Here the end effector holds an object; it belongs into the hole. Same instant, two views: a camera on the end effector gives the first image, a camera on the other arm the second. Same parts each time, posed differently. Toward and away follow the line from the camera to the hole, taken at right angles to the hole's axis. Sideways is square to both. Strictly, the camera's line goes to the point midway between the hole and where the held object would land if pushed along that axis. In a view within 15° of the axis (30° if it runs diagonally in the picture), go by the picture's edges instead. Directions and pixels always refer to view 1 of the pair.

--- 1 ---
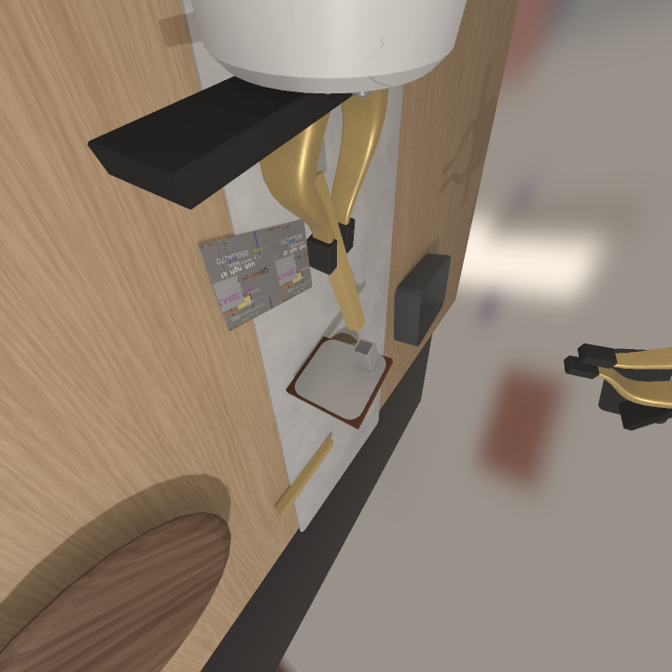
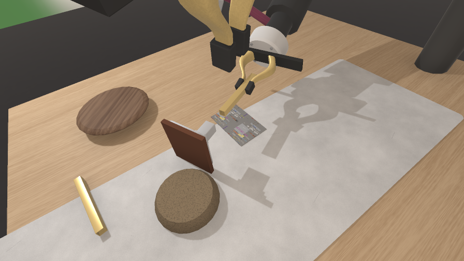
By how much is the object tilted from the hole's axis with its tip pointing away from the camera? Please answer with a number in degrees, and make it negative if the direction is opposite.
0

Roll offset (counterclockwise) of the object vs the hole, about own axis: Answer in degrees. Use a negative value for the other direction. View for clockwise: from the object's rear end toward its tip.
0

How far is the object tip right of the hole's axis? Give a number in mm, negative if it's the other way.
0

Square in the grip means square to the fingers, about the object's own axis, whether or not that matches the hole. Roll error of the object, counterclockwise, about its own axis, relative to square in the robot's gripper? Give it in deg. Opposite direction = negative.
0
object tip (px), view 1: x=356, y=325
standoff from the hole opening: 27 mm

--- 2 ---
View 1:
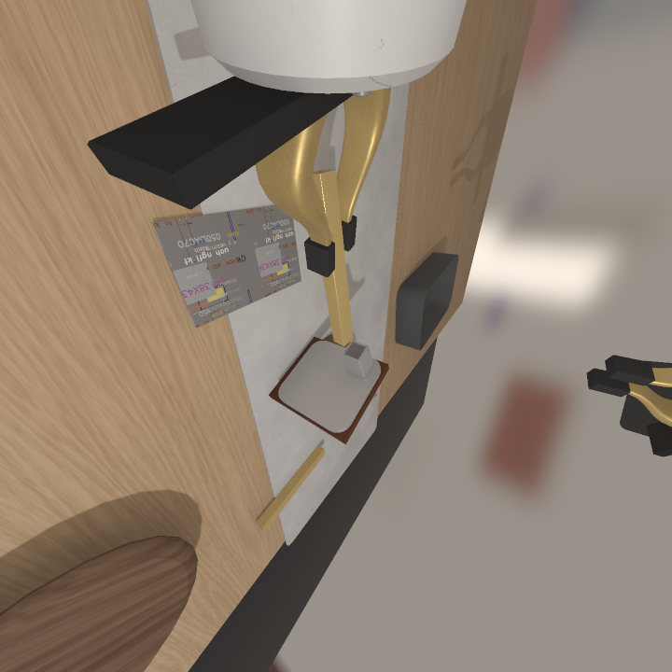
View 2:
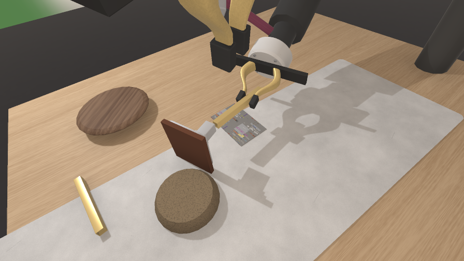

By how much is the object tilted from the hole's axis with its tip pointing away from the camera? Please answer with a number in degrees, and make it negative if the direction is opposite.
-8

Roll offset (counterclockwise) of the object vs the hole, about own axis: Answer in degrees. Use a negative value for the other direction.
-9

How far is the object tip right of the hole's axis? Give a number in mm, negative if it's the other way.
-5

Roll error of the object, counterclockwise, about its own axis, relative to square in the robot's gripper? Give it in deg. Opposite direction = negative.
-11
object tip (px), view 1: x=343, y=339
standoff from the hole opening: 9 mm

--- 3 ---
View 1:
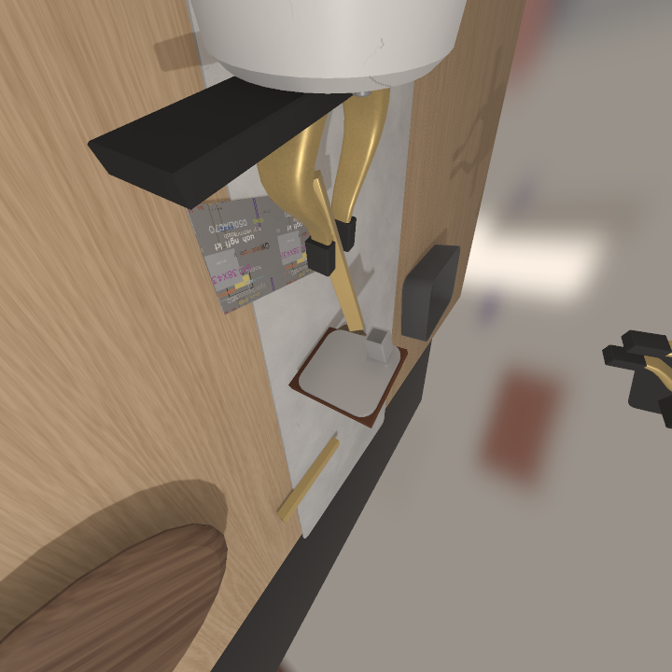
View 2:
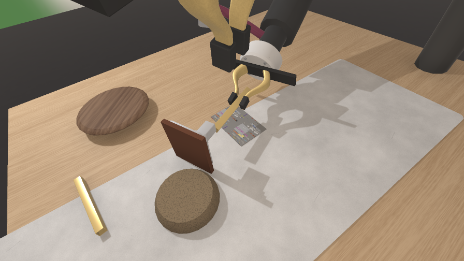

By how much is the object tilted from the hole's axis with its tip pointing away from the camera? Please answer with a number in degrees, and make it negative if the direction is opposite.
0

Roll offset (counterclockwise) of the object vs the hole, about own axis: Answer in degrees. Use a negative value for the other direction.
29

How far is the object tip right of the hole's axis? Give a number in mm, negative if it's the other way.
-12

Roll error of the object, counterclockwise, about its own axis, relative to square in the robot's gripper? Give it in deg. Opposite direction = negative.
29
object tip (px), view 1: x=356, y=325
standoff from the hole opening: 7 mm

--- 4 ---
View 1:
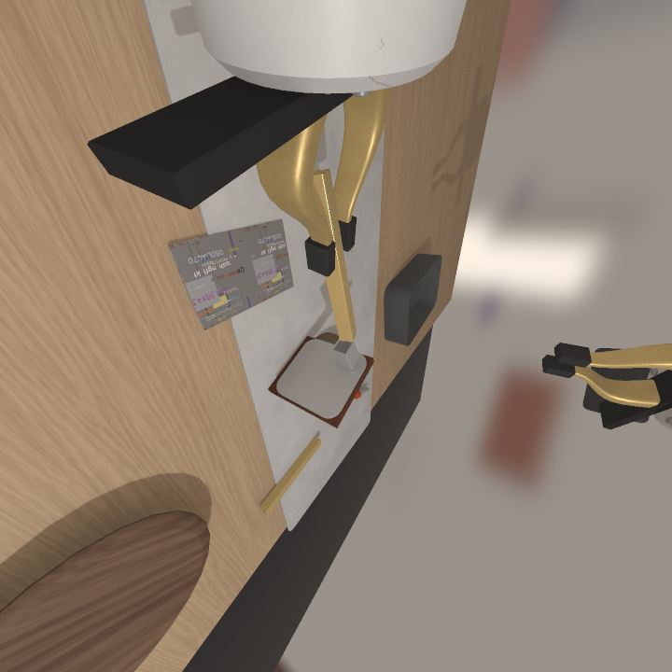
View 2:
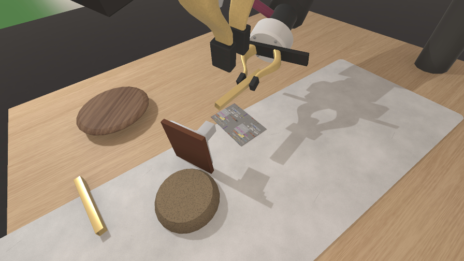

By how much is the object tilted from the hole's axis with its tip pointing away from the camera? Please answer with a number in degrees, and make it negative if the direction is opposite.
-7

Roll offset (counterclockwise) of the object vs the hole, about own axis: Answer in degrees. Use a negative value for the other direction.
16

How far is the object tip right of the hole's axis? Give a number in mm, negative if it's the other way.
6

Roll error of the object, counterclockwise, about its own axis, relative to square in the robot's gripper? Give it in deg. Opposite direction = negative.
16
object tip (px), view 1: x=348, y=336
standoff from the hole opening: 23 mm

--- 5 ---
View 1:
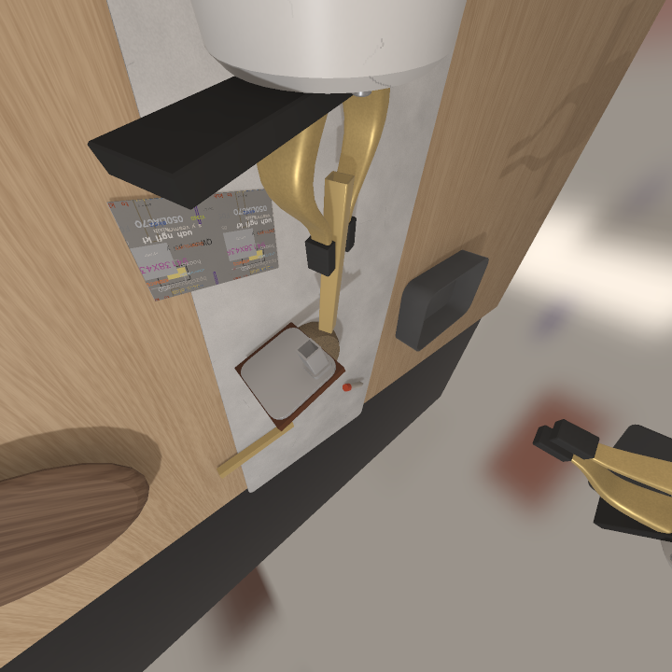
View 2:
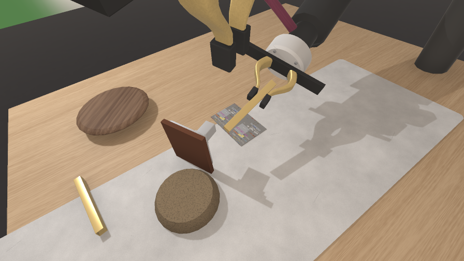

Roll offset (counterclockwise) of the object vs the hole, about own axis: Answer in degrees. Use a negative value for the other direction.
29

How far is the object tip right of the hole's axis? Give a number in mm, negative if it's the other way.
20

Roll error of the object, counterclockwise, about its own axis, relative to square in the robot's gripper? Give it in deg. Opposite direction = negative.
11
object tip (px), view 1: x=327, y=326
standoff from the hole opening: 4 mm

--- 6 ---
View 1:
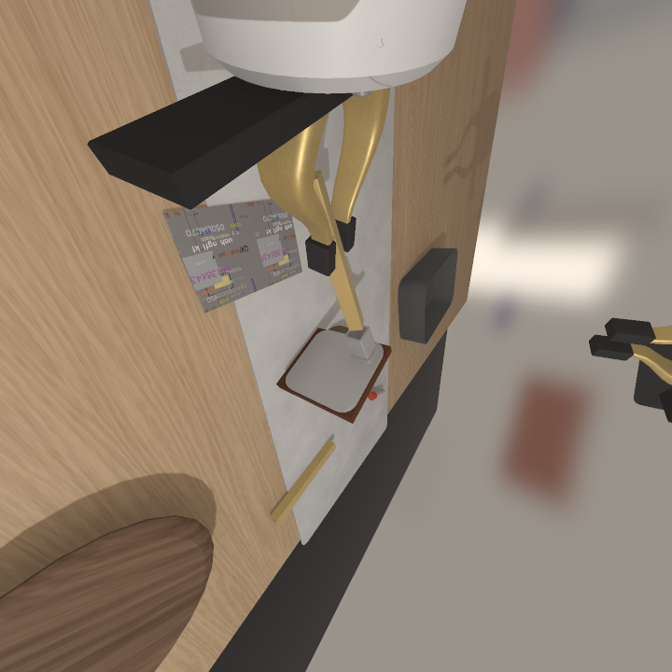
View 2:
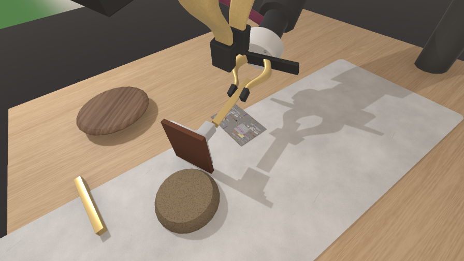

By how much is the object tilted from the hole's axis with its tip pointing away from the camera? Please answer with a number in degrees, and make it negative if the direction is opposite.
3

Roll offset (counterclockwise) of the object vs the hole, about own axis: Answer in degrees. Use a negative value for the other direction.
24

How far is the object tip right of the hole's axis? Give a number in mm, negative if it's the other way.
2

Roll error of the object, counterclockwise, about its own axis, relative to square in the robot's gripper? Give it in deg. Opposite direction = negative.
24
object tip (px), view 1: x=356, y=325
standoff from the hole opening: 5 mm
